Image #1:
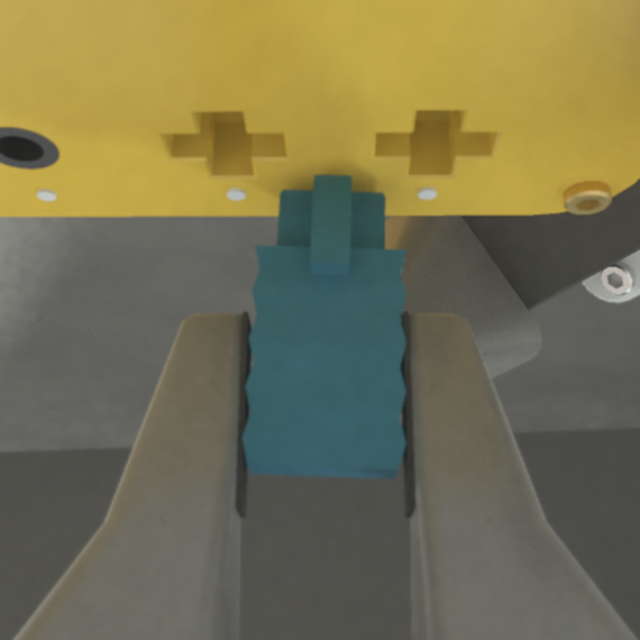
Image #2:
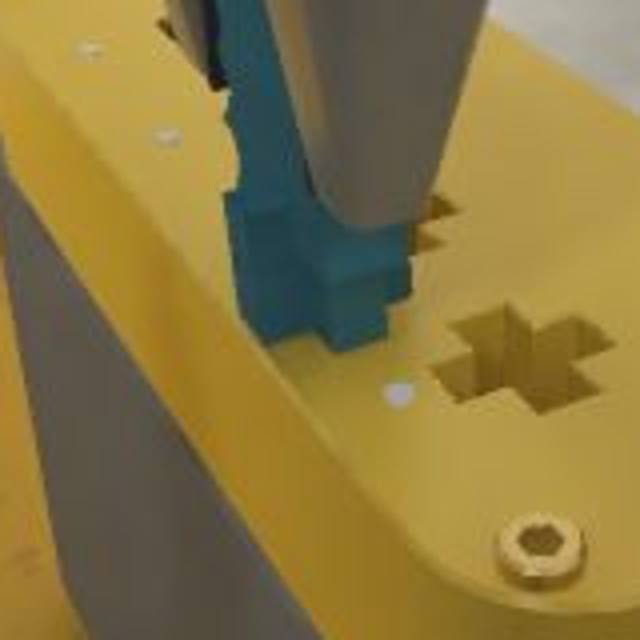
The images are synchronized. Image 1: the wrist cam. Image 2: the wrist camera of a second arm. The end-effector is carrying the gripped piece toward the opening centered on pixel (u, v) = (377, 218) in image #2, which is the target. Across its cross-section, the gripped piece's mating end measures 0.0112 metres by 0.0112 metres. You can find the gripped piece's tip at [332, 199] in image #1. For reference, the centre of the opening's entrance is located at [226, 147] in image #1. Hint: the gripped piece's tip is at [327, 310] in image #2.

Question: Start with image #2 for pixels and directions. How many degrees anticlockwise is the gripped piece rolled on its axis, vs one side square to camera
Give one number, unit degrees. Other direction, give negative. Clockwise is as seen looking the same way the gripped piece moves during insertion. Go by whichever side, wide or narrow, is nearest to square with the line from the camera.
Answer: +21
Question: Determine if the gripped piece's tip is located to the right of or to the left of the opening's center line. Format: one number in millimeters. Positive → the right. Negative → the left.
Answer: -4.0
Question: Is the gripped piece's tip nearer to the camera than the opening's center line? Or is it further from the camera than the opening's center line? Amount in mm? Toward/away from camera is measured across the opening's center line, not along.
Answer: Nearer, 13.3 mm
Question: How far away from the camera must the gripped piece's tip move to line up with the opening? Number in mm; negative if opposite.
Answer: +13.3
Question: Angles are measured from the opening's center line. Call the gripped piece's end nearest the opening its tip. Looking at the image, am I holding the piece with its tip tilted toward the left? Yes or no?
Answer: No
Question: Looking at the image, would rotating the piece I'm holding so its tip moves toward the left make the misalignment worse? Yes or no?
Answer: No
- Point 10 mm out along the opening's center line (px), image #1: [221, 237]
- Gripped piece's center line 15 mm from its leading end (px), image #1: [328, 329]
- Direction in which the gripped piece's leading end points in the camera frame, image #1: [0.03, -0.94, 0.34]
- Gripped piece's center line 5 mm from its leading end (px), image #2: [320, 247]
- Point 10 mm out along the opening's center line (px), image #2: [370, 100]
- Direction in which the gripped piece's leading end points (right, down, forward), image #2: [0.06, 0.89, 0.46]
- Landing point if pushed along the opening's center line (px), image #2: [328, 320]
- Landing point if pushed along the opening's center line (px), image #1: [332, 192]
